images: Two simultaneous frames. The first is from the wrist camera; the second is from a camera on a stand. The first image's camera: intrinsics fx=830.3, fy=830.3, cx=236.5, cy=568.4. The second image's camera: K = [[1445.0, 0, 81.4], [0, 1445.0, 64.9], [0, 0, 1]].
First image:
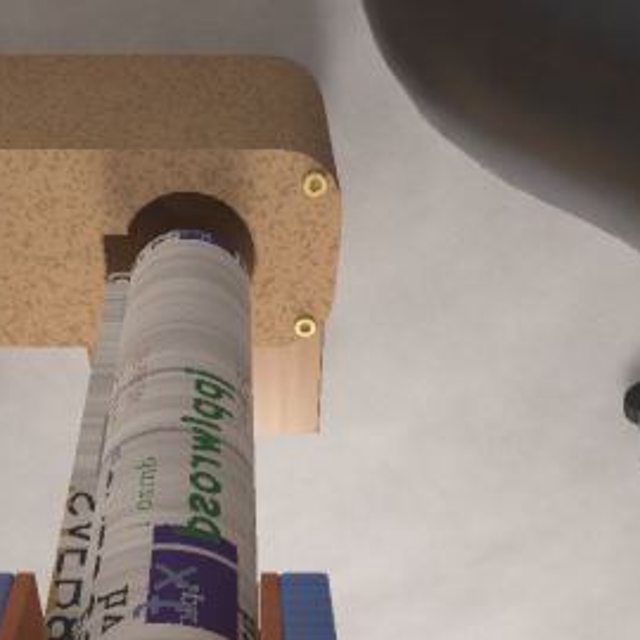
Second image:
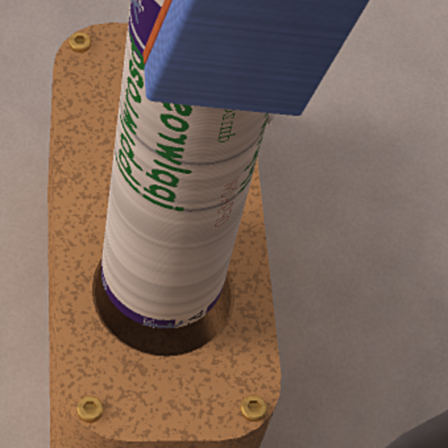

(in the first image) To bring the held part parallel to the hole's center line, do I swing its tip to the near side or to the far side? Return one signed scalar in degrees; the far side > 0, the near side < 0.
0

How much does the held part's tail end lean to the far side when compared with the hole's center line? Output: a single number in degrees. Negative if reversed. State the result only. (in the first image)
0

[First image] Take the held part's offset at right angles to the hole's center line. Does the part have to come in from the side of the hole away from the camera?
Yes
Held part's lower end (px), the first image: (190, 287)
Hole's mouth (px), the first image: (189, 258)
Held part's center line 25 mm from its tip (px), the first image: (185, 368)
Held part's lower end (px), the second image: (162, 271)
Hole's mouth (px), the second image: (163, 291)
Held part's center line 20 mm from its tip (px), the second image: (173, 215)
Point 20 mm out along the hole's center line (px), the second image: (173, 237)
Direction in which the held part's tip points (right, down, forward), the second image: [-0.04, 0.58, 0.81]
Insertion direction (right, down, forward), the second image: [-0.04, 0.58, 0.81]
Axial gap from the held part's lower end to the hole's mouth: 8.7 mm
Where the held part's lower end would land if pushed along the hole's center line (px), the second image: (158, 294)
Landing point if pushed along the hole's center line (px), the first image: (192, 263)

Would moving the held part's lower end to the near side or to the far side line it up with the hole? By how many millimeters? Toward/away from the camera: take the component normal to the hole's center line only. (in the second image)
Far side, 0.7 mm

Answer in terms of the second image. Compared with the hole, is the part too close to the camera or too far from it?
Too close
